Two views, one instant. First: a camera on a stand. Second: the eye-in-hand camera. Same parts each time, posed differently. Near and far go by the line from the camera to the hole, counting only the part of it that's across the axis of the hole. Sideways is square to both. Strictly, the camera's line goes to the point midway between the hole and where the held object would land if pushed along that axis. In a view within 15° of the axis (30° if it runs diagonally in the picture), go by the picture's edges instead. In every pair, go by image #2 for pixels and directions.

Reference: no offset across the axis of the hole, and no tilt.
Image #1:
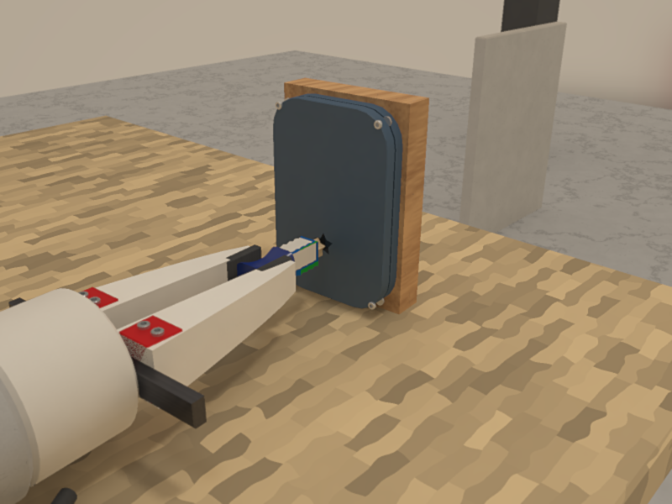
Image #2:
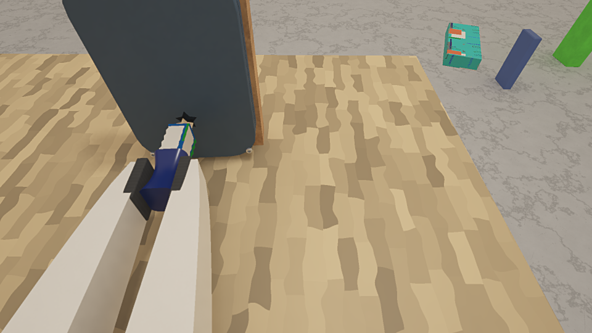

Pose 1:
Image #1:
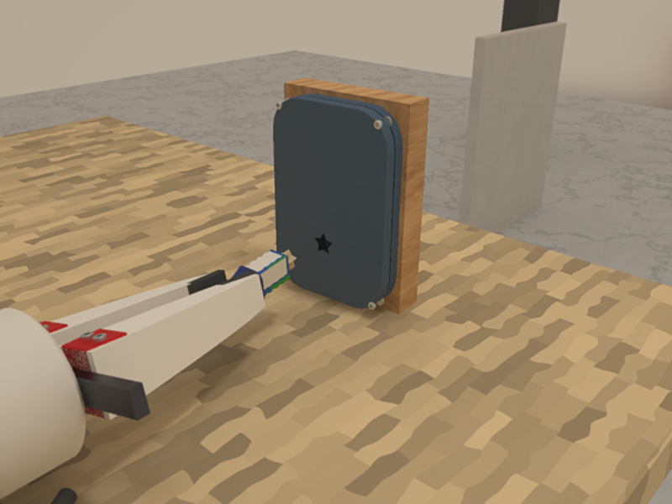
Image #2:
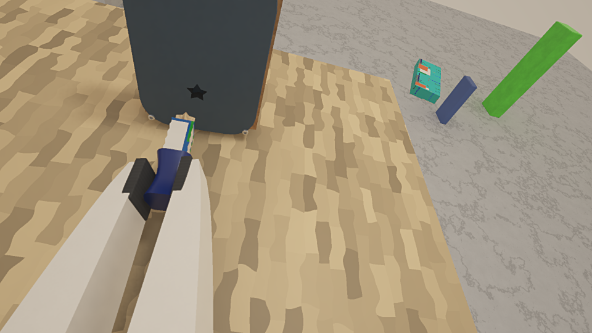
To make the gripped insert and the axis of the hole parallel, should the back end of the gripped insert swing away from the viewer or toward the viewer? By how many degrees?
7° toward
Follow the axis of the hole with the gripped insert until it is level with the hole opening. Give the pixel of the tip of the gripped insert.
(194, 91)
